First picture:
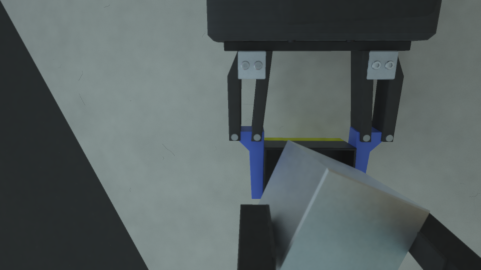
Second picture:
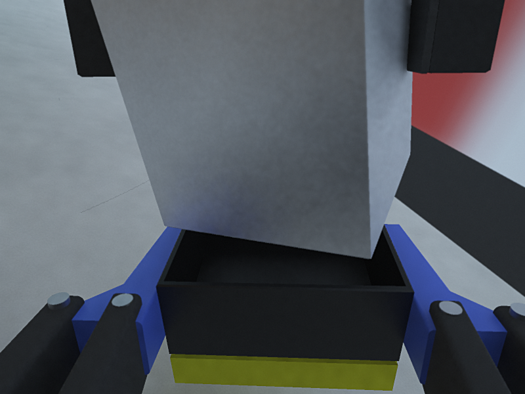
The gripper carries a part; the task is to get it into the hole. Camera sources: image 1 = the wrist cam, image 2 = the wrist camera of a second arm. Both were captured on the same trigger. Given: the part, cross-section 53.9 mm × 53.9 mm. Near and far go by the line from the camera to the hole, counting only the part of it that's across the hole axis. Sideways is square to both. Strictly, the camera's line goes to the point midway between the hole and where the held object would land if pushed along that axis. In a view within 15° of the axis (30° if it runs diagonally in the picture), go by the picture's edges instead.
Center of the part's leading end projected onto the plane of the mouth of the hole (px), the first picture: (303, 185)
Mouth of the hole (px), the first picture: (308, 191)
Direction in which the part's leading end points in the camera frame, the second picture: [0.15, 0.88, 0.45]
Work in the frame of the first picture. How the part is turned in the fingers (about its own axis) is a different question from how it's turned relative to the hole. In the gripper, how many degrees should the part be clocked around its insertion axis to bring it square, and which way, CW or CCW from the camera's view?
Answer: 23.8° CCW
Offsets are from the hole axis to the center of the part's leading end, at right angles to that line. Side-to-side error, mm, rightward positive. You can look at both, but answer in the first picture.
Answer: -1.3 mm
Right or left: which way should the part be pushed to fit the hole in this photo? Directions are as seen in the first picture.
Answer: It should be pushed to the right.
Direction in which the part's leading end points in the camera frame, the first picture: [-0.11, -0.18, 0.98]
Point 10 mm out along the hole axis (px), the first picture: (311, 197)
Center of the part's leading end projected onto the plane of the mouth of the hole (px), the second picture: (295, 227)
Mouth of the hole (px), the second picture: (283, 220)
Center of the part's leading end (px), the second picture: (296, 189)
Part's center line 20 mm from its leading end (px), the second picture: (288, 122)
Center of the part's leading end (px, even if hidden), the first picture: (306, 192)
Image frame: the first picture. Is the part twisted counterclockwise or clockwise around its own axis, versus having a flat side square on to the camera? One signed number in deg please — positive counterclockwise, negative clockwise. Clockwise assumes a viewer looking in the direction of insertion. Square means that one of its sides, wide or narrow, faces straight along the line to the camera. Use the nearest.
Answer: 24.7
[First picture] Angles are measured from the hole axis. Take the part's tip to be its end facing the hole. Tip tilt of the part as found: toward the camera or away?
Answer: As found, the tip is tilted 4.0° toward the camera.
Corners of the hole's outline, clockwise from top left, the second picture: (207, 179), (361, 180), (406, 286), (163, 281)
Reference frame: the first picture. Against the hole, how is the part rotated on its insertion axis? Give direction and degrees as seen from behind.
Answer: Clockwise 23.8°
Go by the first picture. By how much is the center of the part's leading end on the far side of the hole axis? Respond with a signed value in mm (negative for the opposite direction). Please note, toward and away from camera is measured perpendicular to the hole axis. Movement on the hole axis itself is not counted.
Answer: -5.5
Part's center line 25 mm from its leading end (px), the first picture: (321, 209)
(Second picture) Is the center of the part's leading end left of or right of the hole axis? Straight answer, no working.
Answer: Right
